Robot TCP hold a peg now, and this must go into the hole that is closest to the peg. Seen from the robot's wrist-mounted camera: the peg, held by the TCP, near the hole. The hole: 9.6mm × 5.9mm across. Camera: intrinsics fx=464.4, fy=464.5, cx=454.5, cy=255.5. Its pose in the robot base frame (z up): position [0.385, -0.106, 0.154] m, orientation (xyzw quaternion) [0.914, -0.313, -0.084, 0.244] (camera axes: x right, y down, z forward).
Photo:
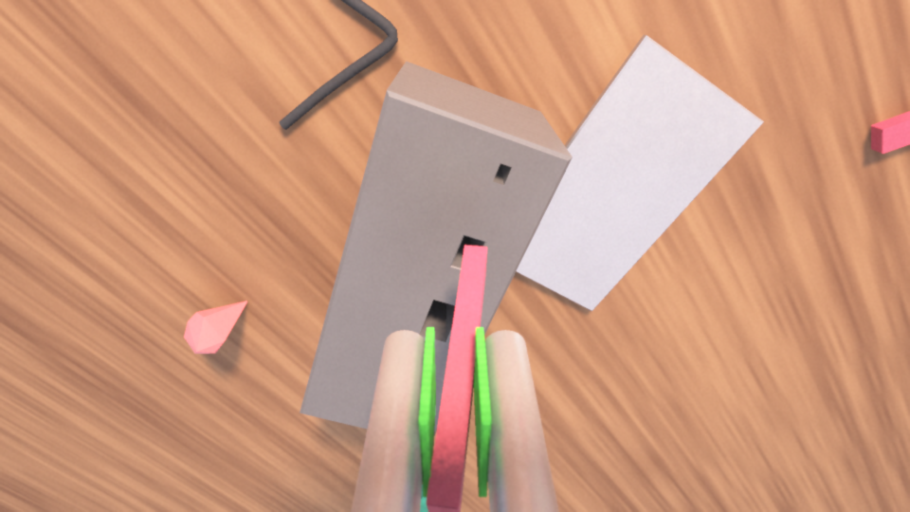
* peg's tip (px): (475, 258)
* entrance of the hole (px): (468, 254)
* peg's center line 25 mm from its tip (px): (463, 355)
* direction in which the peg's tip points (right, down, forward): [0.13, -0.76, 0.63]
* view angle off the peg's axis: 50 degrees
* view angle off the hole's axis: 30 degrees

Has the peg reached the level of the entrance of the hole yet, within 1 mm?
no
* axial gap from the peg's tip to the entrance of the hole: 1.36 cm
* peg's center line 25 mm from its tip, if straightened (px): (481, 326)
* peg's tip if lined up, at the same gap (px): (469, 283)
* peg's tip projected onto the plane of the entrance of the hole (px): (473, 231)

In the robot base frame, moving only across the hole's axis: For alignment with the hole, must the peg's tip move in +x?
no

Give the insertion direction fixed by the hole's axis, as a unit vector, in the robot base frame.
[0.00, 0.00, -1.00]

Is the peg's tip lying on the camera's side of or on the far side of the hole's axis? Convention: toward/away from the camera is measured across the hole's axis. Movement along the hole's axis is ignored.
camera's side

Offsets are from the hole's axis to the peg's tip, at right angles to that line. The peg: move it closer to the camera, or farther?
Farther

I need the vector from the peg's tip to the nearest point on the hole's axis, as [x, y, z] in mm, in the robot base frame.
[-5.3, -4.6, 0.0]

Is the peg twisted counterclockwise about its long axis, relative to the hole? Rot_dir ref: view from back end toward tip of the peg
yes

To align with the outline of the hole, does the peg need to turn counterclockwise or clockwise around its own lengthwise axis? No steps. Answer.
clockwise

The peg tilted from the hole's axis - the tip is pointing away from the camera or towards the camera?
towards

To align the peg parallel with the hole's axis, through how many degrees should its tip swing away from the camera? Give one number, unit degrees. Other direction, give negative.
+20

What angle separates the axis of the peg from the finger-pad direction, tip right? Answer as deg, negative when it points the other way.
+7

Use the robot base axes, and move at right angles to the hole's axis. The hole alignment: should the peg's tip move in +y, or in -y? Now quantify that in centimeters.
0.46 cm -y
